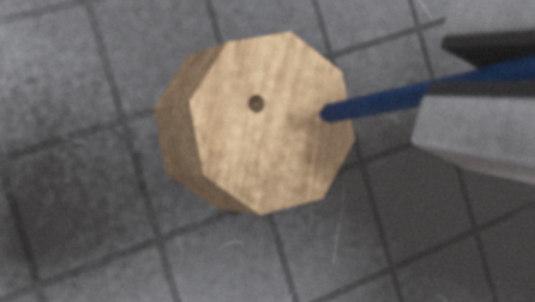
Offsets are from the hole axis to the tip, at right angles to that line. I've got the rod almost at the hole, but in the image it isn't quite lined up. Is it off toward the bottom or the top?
bottom

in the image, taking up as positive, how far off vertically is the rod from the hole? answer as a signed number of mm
-4 mm

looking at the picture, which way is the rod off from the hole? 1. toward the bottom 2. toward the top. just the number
1

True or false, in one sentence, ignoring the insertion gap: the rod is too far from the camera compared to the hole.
True, it is too far from the camera.

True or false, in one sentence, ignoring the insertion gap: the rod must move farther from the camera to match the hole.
False, it must not move farther from the camera.

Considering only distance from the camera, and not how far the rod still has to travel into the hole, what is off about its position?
It is too far from the camera

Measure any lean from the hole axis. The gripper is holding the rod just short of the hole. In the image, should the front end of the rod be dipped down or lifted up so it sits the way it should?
up
